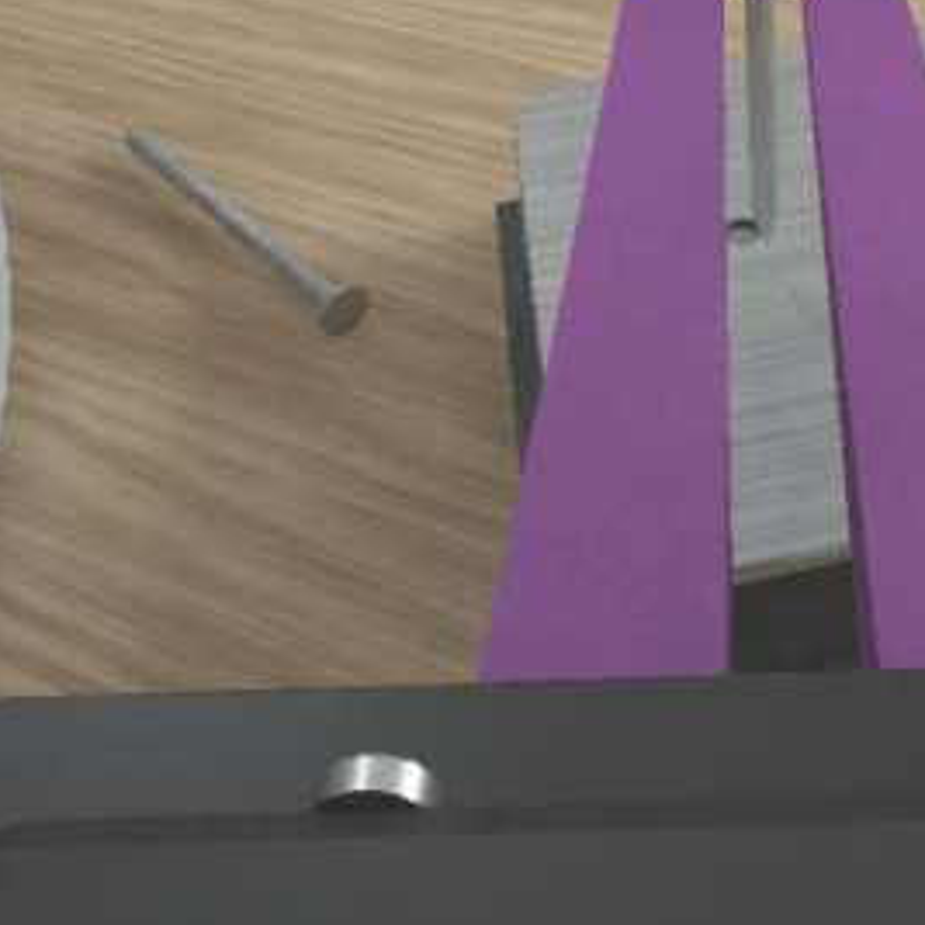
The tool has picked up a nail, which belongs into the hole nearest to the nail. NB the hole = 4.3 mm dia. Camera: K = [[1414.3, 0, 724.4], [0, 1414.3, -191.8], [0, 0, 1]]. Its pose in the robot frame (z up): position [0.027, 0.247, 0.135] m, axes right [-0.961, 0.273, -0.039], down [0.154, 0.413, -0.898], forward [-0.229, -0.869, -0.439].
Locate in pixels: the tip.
(766, 242)

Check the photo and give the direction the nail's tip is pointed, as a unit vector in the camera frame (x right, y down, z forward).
[0.03, 0.90, 0.44]

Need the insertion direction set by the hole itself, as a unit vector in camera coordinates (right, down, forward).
[0.04, 0.90, 0.44]

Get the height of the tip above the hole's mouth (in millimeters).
4 mm

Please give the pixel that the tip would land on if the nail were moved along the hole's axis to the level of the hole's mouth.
(767, 269)

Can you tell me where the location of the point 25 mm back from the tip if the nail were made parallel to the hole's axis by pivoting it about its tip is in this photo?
(760, 45)

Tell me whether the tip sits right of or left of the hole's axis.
right

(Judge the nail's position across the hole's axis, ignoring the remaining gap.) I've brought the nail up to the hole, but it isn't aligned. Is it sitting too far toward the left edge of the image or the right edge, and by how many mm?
The right edge, 3 mm

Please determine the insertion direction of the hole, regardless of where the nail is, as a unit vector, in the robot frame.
[0.00, 0.00, -1.00]

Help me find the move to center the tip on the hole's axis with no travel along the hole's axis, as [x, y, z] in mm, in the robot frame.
[1.0, -6.2, 0.0]

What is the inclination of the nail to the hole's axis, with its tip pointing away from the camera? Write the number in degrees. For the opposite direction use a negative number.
0

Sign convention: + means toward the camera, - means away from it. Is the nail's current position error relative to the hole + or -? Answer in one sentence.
The error is +.

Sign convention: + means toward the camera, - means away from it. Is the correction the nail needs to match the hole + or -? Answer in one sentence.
The correction is -.

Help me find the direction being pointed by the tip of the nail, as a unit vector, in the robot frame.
[0.01, 0.00, -1.00]
